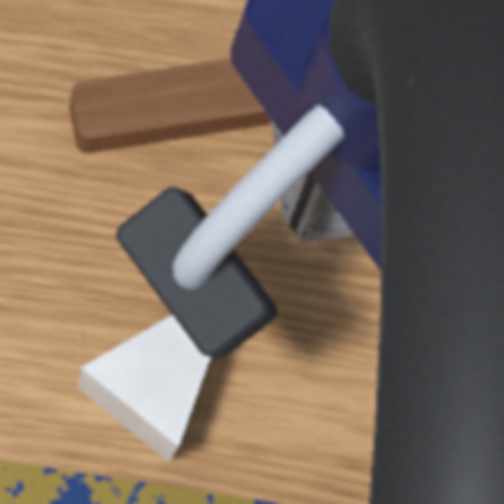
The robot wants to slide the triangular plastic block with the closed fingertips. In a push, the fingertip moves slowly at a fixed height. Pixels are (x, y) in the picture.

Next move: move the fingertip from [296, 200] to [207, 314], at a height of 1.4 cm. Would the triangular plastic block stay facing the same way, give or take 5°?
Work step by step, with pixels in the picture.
In the picture, it goes mostly down.
The center of mass is at [162, 373].
The push's line passes through the center of mass.
Pushing down, through the center of mass, slides it with almost no turn.
Answer: Yes
